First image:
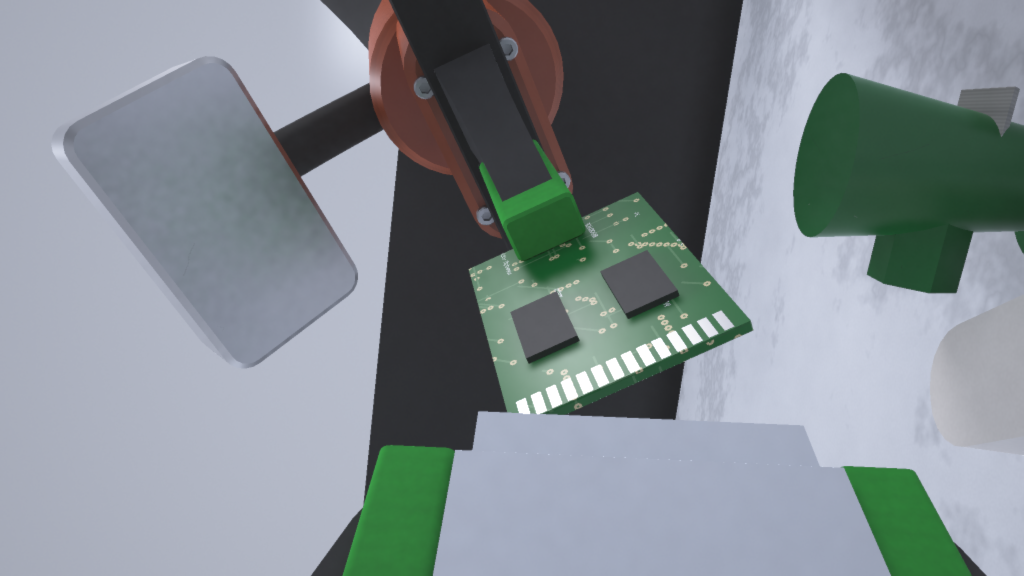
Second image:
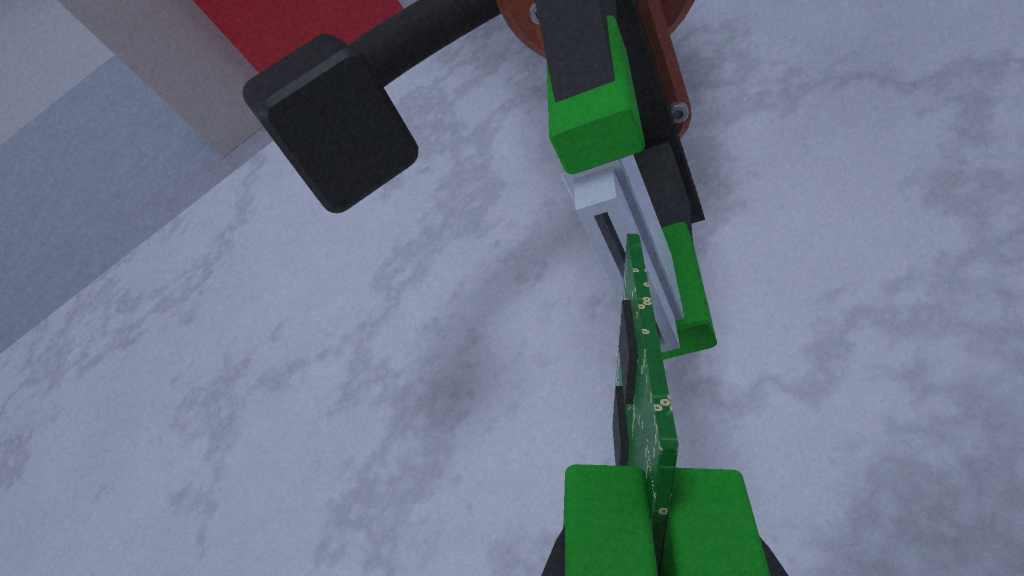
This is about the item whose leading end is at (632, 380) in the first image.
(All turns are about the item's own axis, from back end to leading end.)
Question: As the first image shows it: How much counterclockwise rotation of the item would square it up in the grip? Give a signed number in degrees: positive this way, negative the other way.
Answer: 0

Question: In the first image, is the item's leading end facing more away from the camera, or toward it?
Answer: toward
